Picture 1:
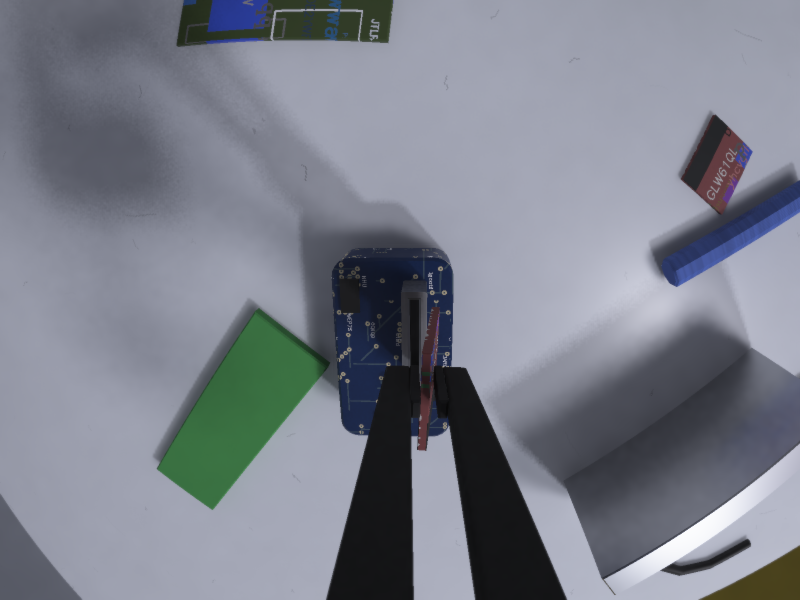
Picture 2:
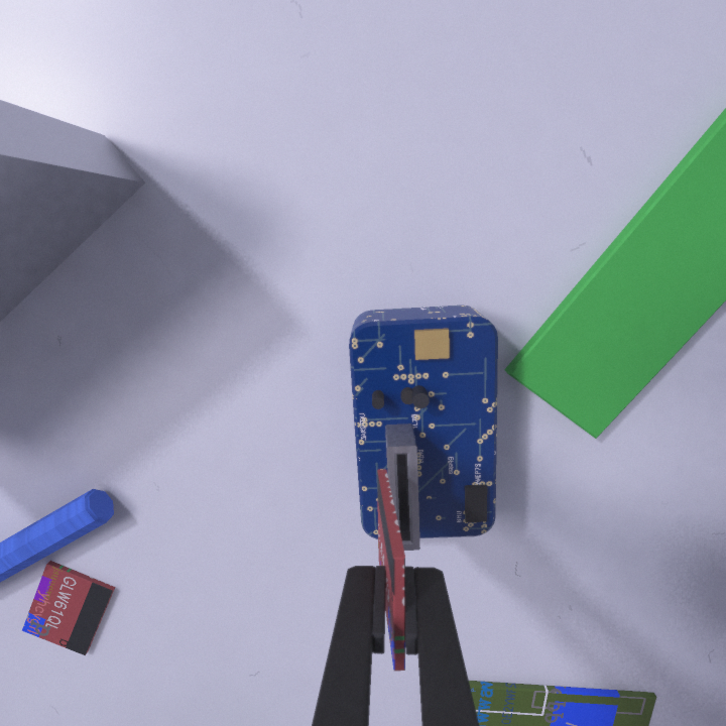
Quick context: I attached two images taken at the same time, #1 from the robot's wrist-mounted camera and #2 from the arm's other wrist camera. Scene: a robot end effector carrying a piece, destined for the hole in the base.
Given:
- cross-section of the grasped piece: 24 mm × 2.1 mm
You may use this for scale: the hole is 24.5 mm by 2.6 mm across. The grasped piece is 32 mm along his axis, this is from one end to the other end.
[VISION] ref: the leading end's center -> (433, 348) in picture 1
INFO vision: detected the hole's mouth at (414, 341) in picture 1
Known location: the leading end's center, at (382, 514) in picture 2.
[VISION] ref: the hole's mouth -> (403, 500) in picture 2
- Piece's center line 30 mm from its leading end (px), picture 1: (425, 400)
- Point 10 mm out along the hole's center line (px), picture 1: (413, 354)
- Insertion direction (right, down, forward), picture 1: [0.04, -0.28, 0.96]
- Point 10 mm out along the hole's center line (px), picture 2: (406, 523)
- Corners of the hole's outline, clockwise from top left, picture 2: (396, 455), (407, 455), (410, 542), (400, 542)
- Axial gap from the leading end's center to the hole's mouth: 6 mm
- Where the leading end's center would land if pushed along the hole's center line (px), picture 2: (381, 501)
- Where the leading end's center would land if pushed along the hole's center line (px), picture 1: (433, 340)

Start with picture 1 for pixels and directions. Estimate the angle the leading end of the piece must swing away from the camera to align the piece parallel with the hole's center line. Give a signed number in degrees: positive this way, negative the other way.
+0.1

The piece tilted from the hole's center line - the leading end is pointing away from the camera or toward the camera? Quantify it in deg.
Toward, 0.1 deg

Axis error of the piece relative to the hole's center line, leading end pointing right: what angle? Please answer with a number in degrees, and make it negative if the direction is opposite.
+4.7
